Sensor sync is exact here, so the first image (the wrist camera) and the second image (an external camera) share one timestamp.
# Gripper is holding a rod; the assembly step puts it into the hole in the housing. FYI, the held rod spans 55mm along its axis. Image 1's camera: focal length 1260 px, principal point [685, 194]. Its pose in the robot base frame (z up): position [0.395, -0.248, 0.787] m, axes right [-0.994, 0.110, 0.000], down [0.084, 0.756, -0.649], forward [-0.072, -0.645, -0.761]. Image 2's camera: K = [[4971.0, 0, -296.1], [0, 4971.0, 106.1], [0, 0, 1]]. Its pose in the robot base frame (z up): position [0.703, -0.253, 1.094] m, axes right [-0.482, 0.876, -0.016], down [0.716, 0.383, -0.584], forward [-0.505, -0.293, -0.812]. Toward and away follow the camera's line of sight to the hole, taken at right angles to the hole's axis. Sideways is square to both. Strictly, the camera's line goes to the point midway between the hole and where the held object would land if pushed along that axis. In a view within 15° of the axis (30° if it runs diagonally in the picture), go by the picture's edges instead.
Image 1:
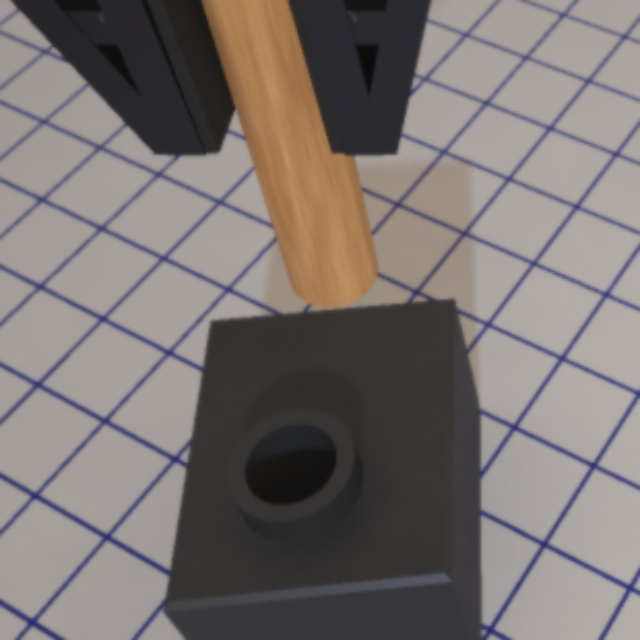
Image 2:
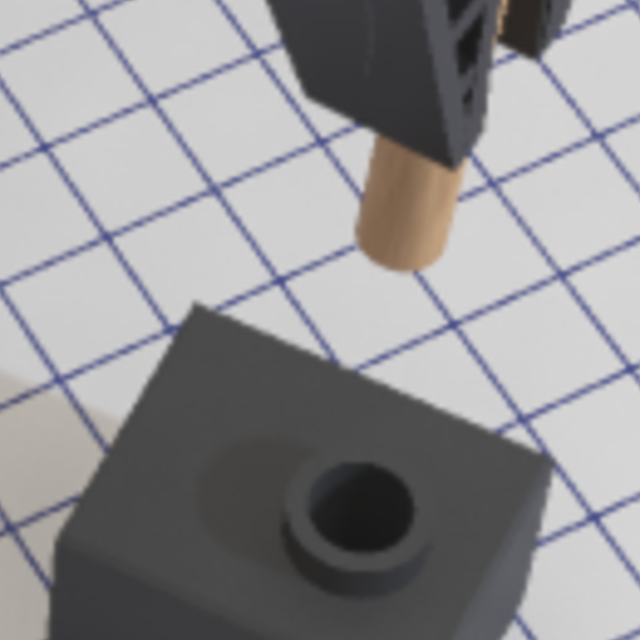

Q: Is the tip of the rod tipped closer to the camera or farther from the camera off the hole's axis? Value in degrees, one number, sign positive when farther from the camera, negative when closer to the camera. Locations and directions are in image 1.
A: 2
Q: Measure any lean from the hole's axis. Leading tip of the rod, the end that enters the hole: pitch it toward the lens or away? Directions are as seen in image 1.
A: Toward the lens
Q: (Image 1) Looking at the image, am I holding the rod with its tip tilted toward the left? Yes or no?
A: Yes
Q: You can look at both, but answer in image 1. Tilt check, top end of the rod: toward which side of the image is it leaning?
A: Right
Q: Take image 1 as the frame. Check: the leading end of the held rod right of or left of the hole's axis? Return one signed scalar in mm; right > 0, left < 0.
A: 13
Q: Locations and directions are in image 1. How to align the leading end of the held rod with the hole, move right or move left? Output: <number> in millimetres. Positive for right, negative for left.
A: -13
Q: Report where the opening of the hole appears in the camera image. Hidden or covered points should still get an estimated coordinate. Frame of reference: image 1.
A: [291, 463]
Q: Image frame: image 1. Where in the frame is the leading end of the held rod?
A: [334, 271]
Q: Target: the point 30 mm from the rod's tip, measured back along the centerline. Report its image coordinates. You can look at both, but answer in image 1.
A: [282, 75]
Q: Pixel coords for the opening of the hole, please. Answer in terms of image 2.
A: [360, 507]
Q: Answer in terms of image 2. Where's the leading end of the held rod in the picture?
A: [400, 235]
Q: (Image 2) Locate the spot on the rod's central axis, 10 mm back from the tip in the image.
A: [414, 175]
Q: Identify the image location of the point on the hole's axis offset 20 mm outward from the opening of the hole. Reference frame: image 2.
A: [378, 405]
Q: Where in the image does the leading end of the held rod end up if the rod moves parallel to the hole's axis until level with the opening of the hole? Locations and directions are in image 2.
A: [371, 407]
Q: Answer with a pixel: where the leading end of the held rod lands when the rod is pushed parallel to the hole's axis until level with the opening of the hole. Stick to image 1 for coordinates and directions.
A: [388, 425]
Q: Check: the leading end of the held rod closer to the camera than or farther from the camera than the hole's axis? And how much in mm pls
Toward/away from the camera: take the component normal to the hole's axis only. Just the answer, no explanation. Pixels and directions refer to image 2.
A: Farther, 13 mm
